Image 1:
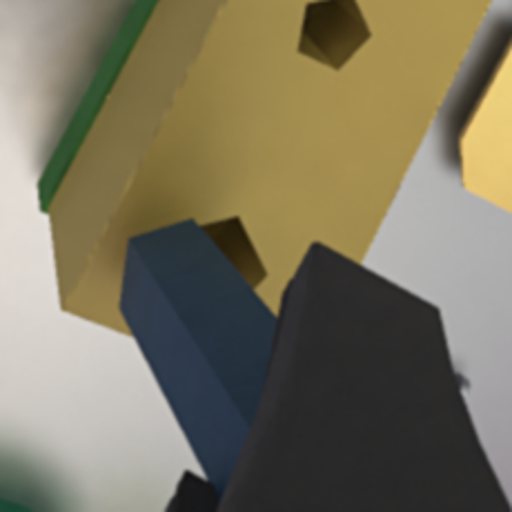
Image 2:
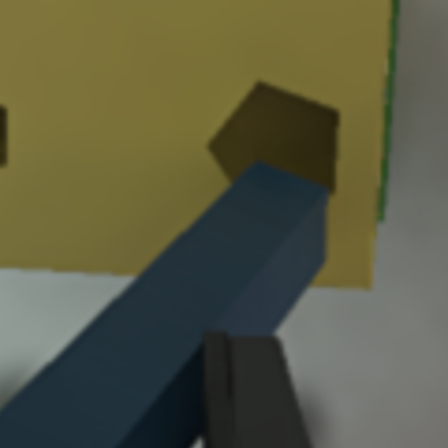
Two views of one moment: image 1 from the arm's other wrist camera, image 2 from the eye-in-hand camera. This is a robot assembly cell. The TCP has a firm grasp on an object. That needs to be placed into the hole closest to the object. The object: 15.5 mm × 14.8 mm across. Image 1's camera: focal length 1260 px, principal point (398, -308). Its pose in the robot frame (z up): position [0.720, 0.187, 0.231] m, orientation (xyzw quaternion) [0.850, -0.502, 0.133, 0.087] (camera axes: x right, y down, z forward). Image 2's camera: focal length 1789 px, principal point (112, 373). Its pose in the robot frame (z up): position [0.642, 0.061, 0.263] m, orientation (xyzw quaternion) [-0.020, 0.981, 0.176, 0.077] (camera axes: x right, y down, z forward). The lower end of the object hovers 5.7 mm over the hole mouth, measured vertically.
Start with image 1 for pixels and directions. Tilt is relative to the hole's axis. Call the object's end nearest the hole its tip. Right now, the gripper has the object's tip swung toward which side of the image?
Left

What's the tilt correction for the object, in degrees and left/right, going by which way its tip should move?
6° right

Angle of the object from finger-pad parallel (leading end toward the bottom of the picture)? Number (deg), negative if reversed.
+16

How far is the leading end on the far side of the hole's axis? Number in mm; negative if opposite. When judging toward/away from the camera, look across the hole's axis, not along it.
-5.5

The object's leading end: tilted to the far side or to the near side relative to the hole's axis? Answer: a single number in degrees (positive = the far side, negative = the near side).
+6

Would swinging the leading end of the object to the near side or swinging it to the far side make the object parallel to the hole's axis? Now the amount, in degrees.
Near side, 6 degrees

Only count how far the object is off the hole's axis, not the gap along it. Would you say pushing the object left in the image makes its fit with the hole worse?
Yes

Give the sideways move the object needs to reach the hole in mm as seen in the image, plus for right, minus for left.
+5.6 mm
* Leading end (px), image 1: (168, 273)
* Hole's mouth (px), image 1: (209, 272)
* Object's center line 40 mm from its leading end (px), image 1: (239, 377)
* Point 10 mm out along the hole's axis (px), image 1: (221, 303)
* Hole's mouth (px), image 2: (278, 149)
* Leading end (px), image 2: (274, 221)
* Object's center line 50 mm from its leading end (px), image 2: (163, 349)
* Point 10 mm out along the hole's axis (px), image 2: (272, 168)
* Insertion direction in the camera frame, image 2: [0.16, -0.34, 0.93]
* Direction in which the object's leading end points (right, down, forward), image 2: [0.30, -0.33, 0.89]
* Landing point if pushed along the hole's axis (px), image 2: (278, 210)
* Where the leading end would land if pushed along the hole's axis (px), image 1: (163, 256)
